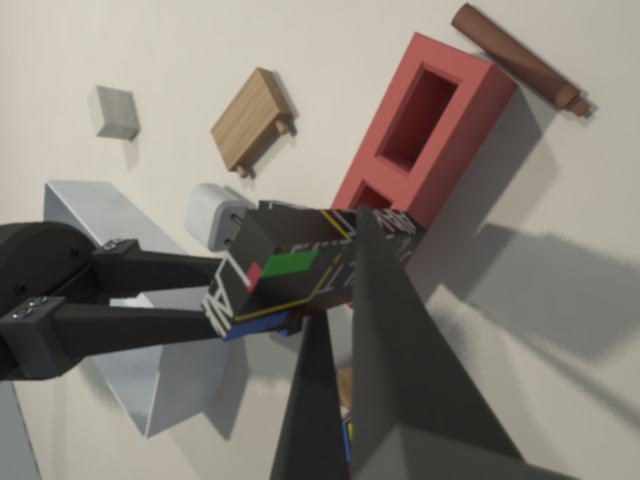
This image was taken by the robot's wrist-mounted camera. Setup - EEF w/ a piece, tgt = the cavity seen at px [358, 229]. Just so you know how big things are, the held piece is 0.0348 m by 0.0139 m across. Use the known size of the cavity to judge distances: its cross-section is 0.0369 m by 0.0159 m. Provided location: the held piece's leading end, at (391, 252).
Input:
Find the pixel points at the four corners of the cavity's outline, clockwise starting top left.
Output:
(363, 183), (390, 203), (352, 272), (329, 251)

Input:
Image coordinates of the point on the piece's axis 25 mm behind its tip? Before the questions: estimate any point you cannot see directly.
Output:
(356, 258)

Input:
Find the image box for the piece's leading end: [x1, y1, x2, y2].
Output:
[359, 210, 427, 291]

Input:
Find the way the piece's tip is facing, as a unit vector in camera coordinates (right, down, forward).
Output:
[0.64, -0.06, 0.77]

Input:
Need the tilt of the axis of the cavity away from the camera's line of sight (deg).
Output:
35°

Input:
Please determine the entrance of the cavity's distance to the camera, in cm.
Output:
17.4 cm

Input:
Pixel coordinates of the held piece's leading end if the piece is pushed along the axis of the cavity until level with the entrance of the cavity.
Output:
(394, 251)

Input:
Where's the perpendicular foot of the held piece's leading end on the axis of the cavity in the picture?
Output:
(354, 229)

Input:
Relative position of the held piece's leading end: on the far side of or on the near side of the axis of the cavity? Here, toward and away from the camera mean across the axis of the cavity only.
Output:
Near side

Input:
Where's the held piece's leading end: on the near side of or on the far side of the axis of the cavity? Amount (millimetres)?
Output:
Near side, 16.3 mm

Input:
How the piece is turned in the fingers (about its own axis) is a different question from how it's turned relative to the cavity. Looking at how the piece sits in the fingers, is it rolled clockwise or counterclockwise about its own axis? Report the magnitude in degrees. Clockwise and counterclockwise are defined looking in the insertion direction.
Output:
Clockwise, 6°

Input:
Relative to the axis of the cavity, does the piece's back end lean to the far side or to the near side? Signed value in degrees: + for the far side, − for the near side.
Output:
0

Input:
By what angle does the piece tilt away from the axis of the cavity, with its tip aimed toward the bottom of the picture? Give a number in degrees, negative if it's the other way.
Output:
+1

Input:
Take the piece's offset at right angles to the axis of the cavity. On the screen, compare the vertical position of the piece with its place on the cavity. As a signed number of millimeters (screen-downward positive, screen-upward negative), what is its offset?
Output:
+12.1 mm

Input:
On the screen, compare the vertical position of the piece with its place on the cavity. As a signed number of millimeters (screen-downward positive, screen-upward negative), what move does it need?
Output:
-12.1 mm

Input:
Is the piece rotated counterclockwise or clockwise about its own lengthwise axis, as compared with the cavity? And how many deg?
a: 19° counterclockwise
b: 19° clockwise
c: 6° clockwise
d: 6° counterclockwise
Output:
c

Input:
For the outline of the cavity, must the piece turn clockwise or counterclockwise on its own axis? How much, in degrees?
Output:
Counterclockwise, 6°
